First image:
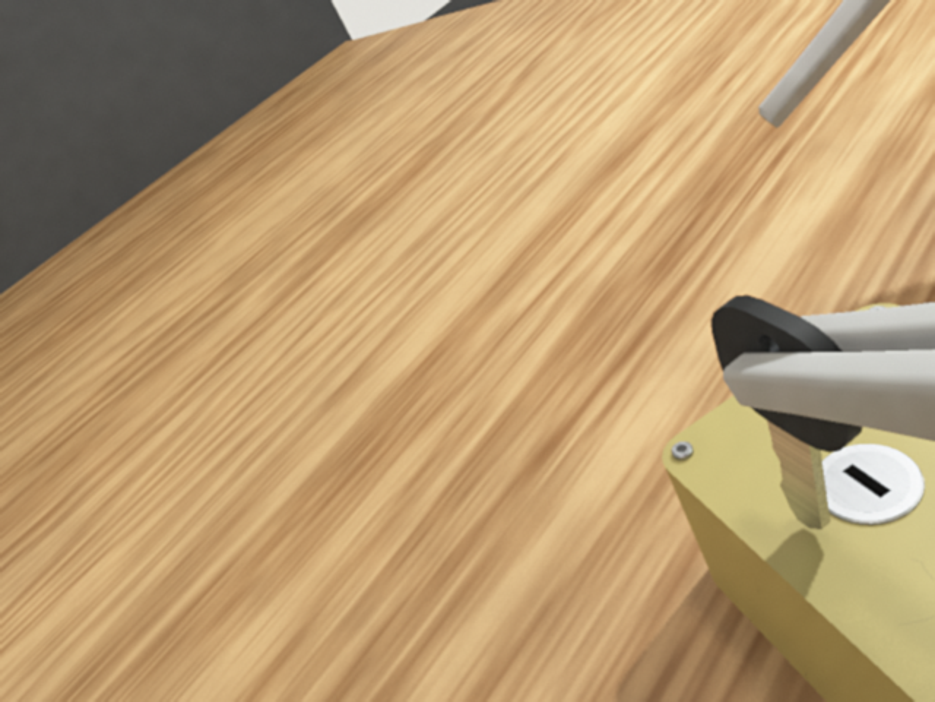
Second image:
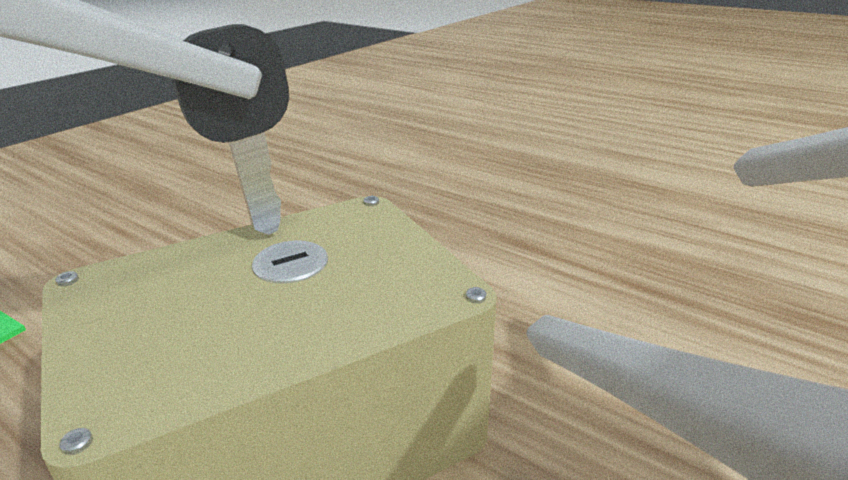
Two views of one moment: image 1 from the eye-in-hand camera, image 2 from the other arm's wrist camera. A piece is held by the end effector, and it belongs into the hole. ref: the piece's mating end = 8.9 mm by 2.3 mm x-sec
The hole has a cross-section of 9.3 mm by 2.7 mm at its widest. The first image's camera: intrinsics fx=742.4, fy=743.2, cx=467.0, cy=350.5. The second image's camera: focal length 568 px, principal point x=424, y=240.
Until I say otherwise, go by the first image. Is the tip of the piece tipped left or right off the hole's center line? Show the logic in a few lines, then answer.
Tip at x=807, y=520
50 mm back along its center line: x=775, y=333
If it were straight, that would be at x=752, y=325
The difference has a component of 21.2 px right
At about 7.06 px/mm, that's 21.2 / 7.06 = 3.0 mm
Its top leans asin(3.0 / 50) = 3° that way, so its tip points left
Answer: Left

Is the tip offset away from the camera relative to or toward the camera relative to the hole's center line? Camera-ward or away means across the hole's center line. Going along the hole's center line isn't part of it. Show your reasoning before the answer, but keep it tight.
The first image: tip at x=807, y=520, hole at x=866, y=480
The second image: tip at x=271, y=231, hole at x=290, y=258
Let g be the gap along the axis, d the offset away from the first image's camera, and s the offset to the right in the first image
s ≈ -11.7 mm
In the first image it looks -6.4 mm out along the axis: 0.62 g + 0.78 d + 0.04 s = -6.4
In the second image it looks 8.3 mm out along the axis: 0.85 g - 0.18 d - 0.49 s = 8.3
Solving: g = 1.2 mm, d = -8.6 mm
Answer: Toward

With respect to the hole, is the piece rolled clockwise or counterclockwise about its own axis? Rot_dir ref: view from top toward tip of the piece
Counterclockwise

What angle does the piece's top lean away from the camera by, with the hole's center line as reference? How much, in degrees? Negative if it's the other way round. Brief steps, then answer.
If it were straight, the piece would be seen about 36° from end-on
It's seen about 33° from end-on
Its top leans 36 - 33 = 3° toward the camera, so its tip points away from the camera
Answer: -3
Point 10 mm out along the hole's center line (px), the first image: x=859, y=447
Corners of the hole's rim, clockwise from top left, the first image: x=841, y=471, x=852, y=463, x=891, y=490, x=880, y=498
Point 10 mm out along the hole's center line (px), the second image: x=284, y=224
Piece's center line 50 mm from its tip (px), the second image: x=223, y=46
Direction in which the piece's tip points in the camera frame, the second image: [0.07, 0.83, 0.55]
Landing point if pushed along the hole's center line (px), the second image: x=271, y=235
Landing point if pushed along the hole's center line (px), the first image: x=808, y=524
